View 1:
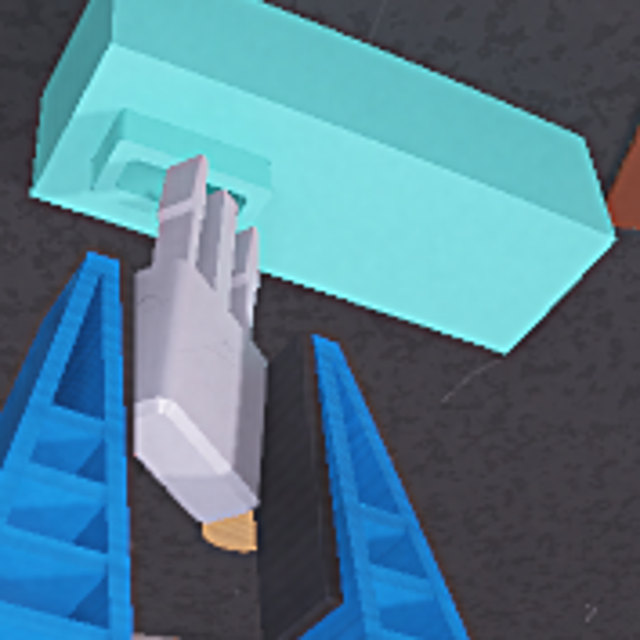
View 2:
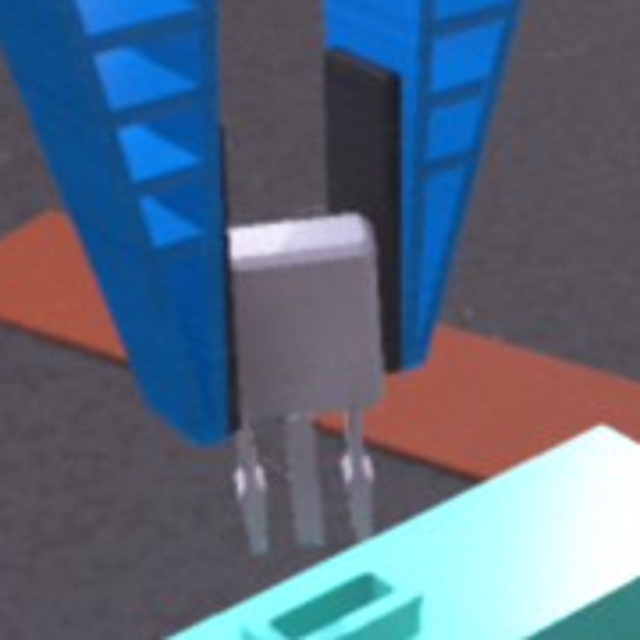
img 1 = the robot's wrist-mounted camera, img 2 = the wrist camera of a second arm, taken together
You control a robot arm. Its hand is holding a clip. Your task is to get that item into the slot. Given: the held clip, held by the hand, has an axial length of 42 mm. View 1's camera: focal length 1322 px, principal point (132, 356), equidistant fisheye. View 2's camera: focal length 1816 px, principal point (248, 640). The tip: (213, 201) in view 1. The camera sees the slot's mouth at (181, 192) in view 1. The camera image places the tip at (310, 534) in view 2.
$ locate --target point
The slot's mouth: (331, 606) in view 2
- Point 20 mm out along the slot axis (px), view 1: (182, 305)
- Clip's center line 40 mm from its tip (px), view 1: (185, 456)
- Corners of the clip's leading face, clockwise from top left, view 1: (166, 167), (202, 153), (259, 234), (224, 247)
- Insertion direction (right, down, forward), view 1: [0.02, -0.76, 0.65]
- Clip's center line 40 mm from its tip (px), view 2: (280, 252)
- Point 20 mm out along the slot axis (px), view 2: (331, 471)
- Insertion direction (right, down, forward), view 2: [0.03, 0.78, 0.63]
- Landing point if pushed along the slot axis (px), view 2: (310, 578)
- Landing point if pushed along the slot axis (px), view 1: (212, 164)
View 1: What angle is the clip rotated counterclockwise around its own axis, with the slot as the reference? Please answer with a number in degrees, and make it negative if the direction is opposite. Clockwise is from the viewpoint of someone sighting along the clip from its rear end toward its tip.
-35
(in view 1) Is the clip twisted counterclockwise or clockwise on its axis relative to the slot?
Clockwise
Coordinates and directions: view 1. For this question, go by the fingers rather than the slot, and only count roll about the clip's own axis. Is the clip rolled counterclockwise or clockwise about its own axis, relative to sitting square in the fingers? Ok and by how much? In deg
Clockwise, 31 degrees
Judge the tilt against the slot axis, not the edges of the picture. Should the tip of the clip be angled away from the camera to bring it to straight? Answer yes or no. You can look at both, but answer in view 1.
no
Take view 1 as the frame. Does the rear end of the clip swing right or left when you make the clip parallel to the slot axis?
Right
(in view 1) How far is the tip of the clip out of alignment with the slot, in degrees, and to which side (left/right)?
5 degrees, right
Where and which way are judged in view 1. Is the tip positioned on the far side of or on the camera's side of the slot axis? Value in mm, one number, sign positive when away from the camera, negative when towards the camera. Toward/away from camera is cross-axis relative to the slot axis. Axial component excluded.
-4.8
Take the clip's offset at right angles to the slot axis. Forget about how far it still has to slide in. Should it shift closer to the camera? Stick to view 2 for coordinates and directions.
Yes
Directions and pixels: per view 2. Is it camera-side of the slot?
No.
